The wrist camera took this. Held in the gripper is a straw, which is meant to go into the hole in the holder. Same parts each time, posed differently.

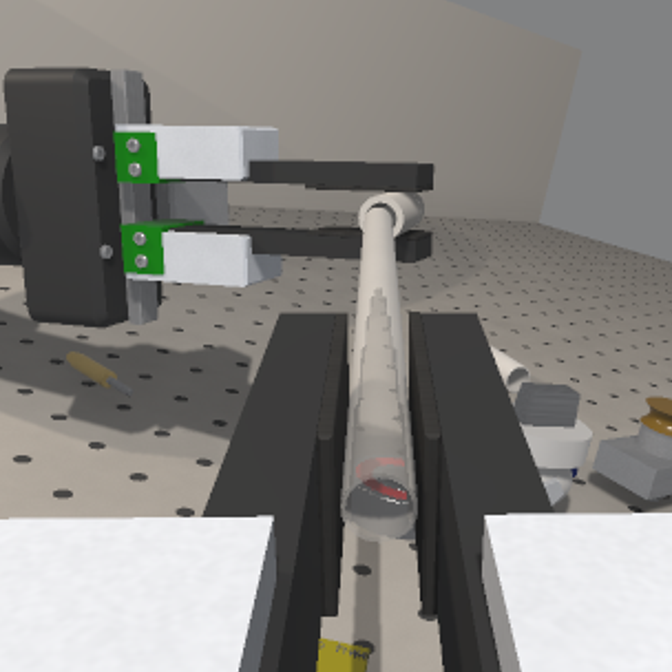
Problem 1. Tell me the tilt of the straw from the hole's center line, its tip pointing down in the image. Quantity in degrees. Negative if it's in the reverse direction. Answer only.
-5
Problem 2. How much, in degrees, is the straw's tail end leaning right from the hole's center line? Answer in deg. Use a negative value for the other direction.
+12
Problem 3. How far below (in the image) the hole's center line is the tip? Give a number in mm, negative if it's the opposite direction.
-0.2

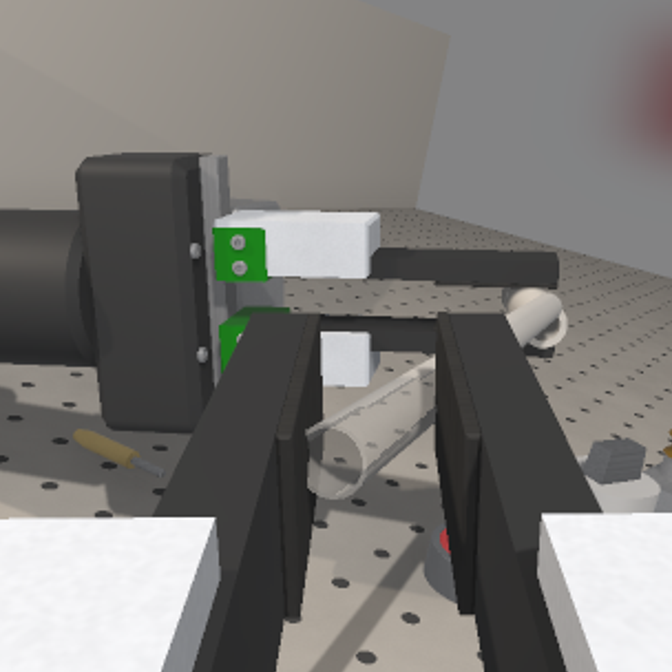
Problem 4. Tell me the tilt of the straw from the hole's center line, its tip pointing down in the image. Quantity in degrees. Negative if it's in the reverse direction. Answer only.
+7
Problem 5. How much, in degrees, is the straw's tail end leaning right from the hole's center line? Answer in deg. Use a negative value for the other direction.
-19
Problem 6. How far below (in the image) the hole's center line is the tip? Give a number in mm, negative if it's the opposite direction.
-6.2

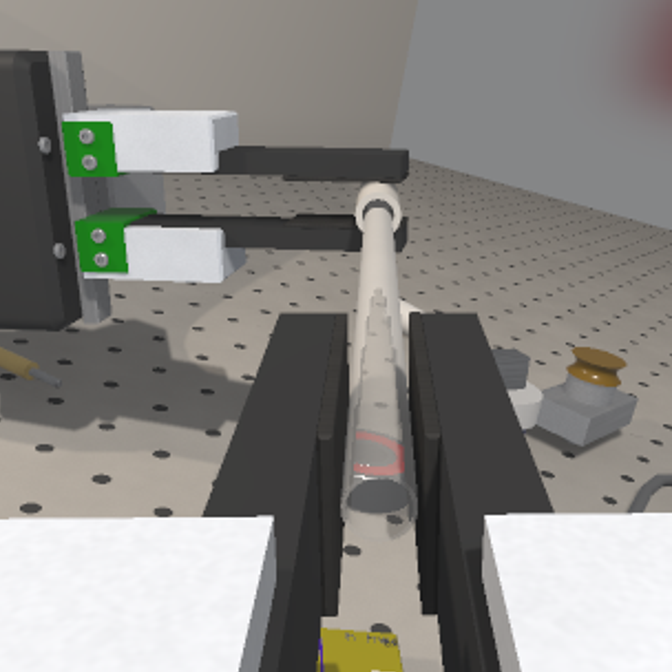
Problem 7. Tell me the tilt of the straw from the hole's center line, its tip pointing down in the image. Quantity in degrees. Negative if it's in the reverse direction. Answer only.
0
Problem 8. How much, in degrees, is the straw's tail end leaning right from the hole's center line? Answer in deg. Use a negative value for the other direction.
0
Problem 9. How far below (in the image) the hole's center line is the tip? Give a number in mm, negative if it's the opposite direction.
0.0

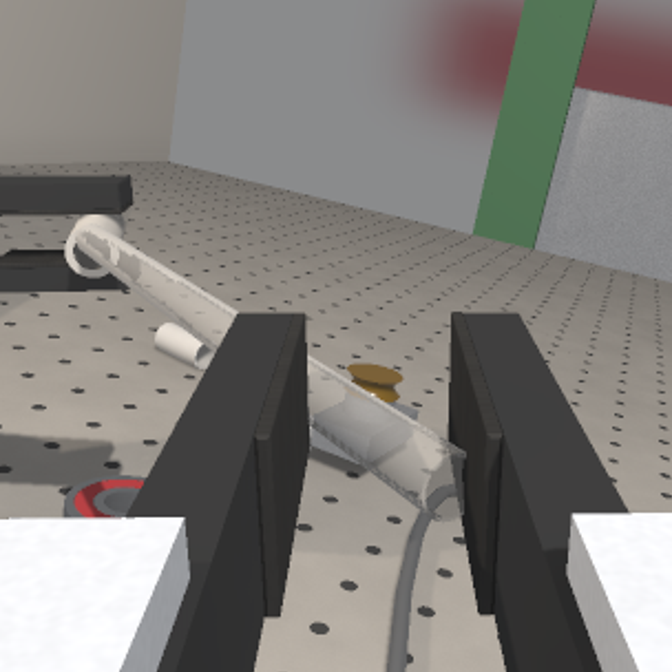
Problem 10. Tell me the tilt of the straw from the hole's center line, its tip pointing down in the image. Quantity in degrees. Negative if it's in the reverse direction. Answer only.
0
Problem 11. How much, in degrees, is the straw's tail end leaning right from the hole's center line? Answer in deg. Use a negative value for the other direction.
+17
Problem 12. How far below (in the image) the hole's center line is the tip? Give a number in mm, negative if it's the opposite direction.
-3.9

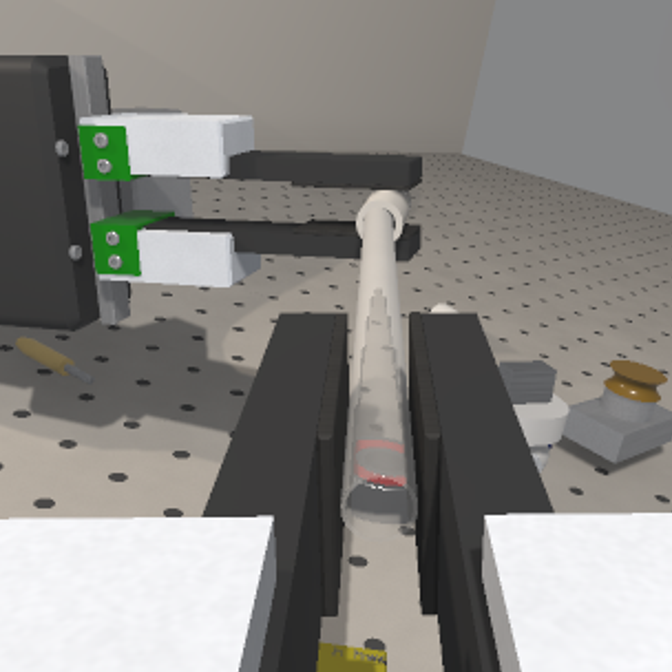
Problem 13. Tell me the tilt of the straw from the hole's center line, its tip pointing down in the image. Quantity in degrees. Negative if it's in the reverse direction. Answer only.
0
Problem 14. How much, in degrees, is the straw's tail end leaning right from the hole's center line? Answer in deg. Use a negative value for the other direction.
+6
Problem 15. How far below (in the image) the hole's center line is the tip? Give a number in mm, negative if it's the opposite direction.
-1.4

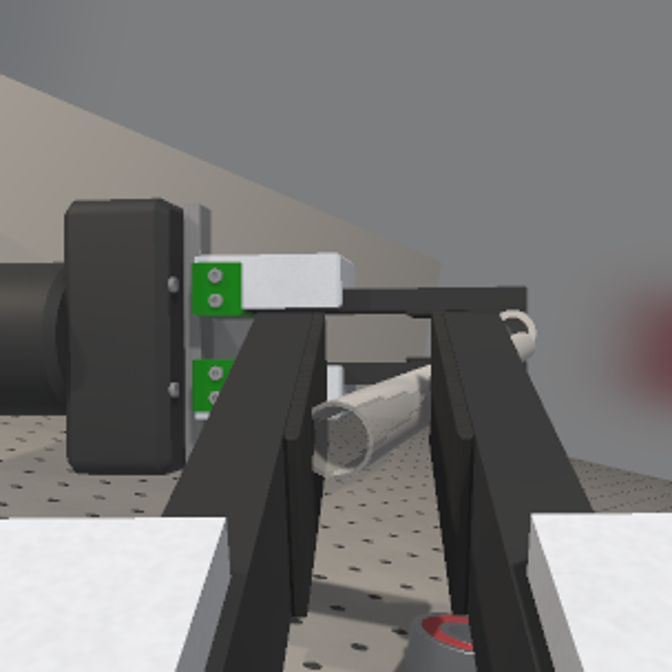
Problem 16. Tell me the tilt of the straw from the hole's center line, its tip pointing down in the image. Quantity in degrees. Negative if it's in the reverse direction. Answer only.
-4
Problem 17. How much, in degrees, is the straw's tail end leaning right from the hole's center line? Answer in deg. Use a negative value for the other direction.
-16
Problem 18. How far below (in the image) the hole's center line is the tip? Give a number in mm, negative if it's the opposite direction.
+4.0

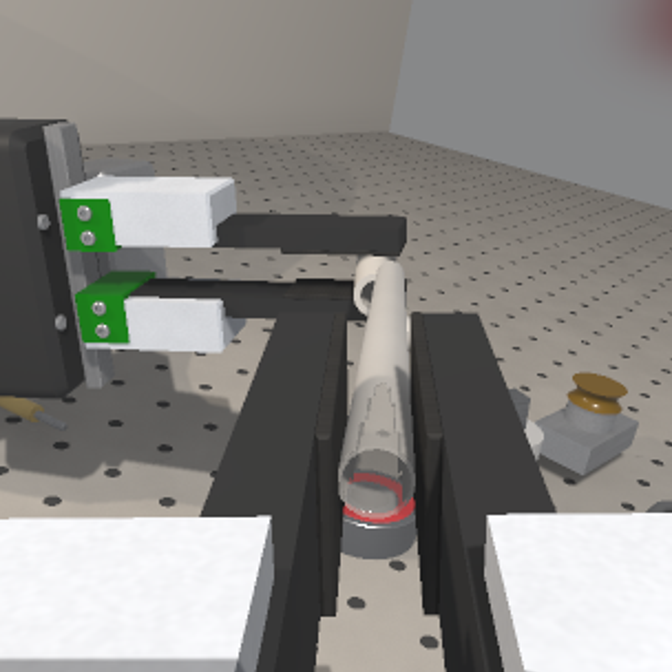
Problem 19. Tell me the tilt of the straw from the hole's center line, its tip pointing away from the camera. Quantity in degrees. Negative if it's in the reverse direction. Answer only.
+9
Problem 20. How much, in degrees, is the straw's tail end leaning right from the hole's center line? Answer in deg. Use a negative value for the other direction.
-1
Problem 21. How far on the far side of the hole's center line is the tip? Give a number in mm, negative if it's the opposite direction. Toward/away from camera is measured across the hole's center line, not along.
-7.4

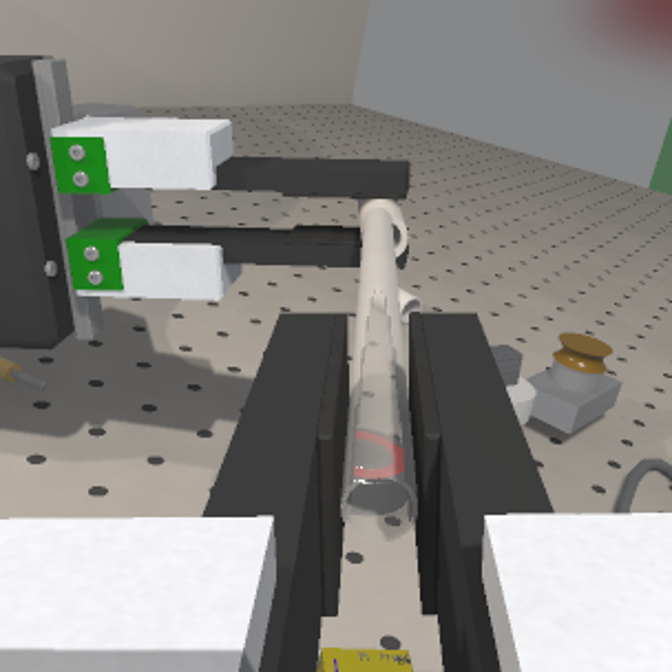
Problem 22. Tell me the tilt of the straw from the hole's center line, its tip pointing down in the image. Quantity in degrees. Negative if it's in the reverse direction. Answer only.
+4
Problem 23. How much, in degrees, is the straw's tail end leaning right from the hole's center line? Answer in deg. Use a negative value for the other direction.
-3
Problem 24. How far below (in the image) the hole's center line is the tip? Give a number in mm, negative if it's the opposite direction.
-5.5
